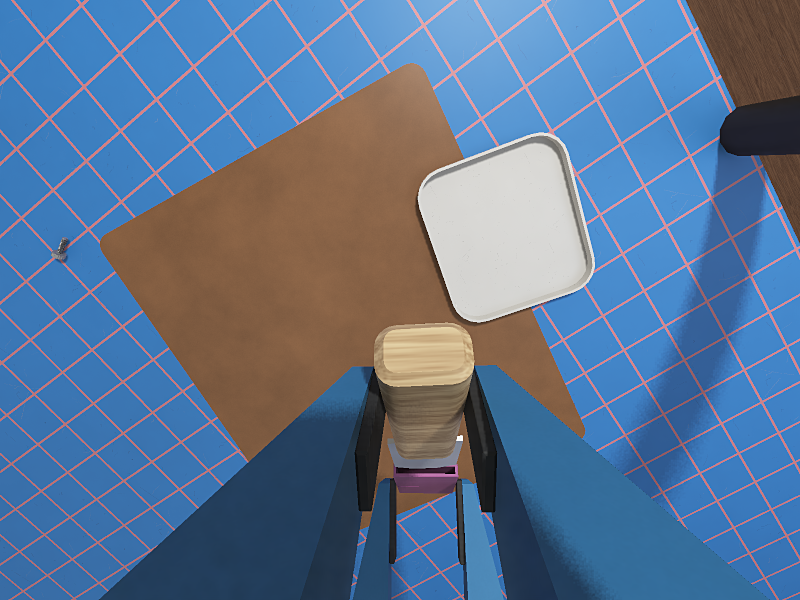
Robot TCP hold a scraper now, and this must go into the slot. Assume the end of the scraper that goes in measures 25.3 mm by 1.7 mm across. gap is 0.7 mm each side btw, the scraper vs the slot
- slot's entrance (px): [425, 470]
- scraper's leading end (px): [425, 467]
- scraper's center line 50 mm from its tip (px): [425, 439]
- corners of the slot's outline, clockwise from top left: [396, 466], [454, 466], [455, 473], [396, 473]
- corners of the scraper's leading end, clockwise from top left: [413, 466], [437, 465], [437, 467], [413, 468]
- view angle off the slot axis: 10°
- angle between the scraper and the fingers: 48°
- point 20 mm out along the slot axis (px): [425, 461]
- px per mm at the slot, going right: 2.2
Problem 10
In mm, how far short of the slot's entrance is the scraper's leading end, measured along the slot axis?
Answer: Unclear when looking along the axis: about 0 to 16 mm. A side view would help.
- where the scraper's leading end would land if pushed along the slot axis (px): [425, 471]
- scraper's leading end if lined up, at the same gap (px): [425, 465]
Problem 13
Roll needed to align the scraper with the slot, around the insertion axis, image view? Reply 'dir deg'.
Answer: cw 2
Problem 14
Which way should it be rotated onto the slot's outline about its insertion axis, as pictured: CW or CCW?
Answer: CW
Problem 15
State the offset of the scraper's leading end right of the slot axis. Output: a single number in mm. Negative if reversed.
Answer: 0.0
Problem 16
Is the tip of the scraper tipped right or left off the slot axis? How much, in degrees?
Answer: 0°
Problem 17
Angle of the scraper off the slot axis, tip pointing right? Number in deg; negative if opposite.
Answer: 0
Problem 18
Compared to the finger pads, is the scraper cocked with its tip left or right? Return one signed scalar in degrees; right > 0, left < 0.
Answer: 0
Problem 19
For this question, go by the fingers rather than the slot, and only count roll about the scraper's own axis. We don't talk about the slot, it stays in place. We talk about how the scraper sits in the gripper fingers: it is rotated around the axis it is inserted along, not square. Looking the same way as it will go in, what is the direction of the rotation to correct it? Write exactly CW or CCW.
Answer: CW
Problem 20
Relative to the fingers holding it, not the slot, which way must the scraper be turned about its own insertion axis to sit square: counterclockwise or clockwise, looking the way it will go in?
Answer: Clockwise
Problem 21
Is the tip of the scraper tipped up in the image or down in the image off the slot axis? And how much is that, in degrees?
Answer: 0°
